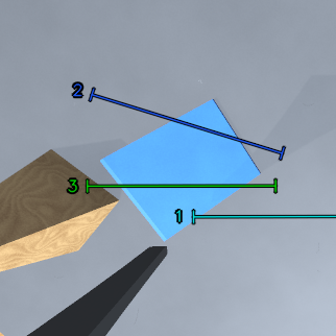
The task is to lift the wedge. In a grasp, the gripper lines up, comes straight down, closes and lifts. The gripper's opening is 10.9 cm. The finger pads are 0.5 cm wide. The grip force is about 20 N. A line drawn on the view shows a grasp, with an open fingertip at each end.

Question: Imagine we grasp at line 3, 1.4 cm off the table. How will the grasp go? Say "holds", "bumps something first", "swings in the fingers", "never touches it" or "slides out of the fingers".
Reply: slides out of the fingers
